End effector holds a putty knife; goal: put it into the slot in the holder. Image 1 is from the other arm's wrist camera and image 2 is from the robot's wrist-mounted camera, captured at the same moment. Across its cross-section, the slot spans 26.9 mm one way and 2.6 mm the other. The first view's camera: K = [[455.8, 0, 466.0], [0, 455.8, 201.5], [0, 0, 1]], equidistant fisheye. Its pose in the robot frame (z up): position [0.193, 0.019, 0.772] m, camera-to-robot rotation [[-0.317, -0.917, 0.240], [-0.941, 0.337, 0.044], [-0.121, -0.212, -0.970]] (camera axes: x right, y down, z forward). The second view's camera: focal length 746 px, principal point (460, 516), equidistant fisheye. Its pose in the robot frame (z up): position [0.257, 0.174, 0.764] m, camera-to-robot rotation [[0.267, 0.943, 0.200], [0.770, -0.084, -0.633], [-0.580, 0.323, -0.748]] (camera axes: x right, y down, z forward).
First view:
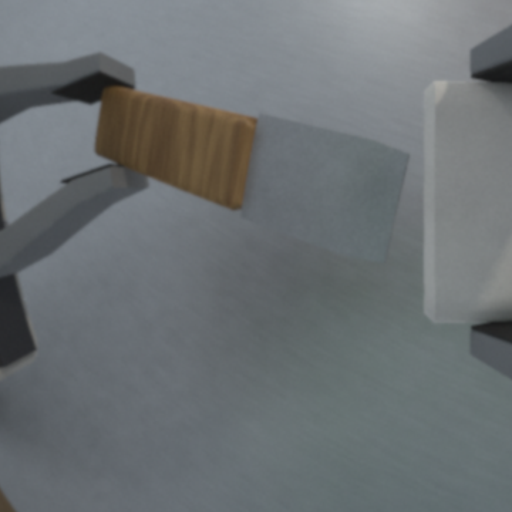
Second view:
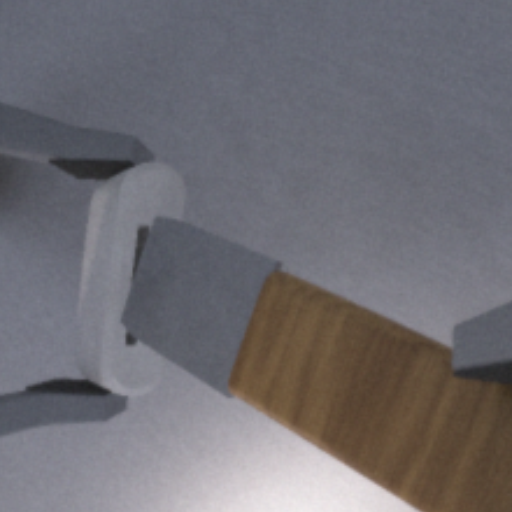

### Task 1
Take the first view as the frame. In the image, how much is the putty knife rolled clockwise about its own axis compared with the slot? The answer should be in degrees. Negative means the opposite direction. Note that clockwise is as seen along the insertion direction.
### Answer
7
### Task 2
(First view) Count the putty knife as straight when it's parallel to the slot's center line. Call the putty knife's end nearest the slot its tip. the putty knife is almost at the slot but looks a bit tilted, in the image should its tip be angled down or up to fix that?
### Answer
its tip should be angled up.
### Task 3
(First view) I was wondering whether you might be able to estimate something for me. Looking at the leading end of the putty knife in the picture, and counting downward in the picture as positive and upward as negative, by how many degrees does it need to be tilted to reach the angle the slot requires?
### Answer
-15°
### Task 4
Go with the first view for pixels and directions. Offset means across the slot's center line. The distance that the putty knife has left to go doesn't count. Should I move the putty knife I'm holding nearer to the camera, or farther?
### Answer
I should move it farther.
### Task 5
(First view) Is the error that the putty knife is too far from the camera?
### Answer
No
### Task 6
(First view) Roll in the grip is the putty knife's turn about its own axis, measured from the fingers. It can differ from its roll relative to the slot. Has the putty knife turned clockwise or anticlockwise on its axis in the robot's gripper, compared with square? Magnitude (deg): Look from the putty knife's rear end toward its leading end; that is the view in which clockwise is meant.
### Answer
Anticlockwise, 3 degrees
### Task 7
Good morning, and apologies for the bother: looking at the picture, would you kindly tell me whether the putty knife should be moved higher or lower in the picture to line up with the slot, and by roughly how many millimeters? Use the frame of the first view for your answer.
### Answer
Higher, by 3 mm
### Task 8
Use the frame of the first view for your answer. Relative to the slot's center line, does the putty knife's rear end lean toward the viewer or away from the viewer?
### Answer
Away
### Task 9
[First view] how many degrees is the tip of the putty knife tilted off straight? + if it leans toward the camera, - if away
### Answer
+17°
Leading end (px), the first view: (396, 209)
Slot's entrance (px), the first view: (424, 194)
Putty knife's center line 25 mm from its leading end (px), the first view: (298, 180)
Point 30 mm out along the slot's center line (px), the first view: (287, 194)
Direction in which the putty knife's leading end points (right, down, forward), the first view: [0.95, 0.26, -0.19]
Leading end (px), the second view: (138, 269)
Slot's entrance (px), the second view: (136, 284)
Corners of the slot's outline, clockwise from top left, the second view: (138, 223), (149, 225), (136, 345), (125, 345)
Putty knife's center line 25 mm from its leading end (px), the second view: (205, 304)
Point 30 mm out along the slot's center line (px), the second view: (184, 285)
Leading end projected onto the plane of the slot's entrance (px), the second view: (130, 270)
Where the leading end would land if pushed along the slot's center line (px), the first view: (424, 209)
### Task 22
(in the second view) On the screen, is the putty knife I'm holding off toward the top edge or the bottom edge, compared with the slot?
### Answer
top
